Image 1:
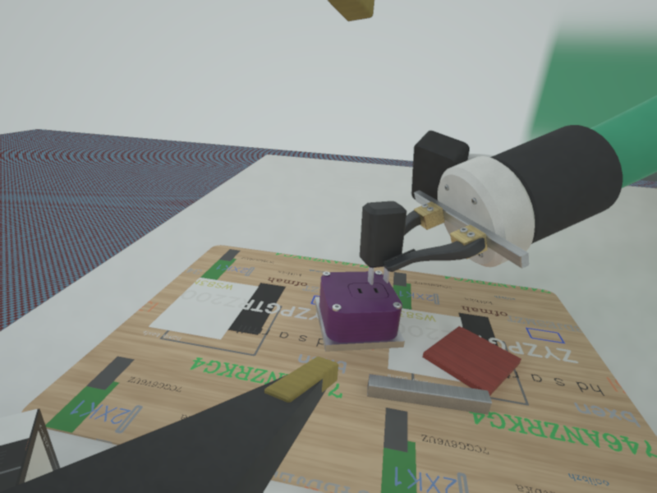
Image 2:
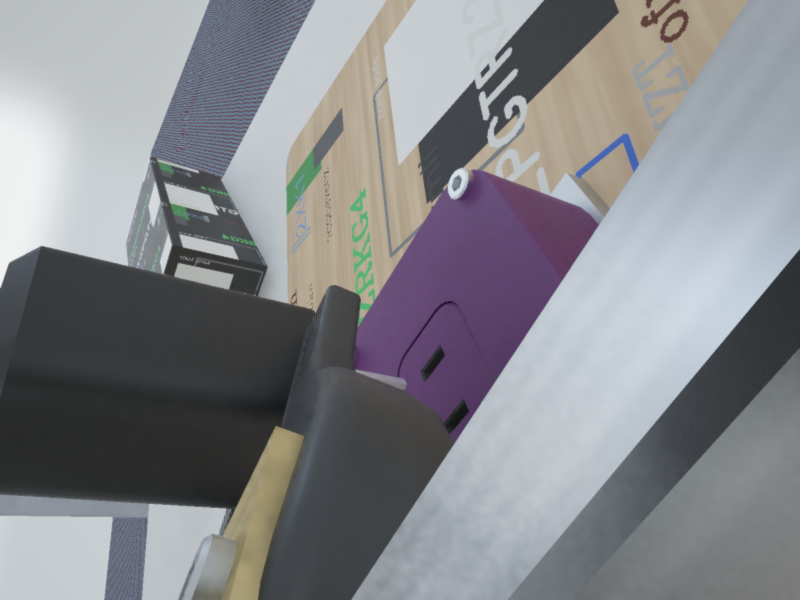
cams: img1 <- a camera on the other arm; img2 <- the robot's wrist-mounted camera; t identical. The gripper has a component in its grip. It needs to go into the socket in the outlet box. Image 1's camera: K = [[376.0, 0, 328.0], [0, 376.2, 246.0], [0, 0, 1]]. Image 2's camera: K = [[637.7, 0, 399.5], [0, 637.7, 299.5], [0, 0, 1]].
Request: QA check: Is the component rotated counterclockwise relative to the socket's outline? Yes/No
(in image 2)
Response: Yes

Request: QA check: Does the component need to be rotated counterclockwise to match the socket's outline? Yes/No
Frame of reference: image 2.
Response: No

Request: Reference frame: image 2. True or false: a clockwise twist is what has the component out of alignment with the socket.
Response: False

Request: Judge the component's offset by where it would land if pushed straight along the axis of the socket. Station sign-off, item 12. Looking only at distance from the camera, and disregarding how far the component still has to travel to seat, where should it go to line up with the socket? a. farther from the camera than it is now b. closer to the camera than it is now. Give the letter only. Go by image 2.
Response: a

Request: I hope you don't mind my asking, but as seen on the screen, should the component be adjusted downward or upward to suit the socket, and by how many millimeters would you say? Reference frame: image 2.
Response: Upward, 6 mm

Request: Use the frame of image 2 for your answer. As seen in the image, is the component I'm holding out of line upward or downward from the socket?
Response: downward

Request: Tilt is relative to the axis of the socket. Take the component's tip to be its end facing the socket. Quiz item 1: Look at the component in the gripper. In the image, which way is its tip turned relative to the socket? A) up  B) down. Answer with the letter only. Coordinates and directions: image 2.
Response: B
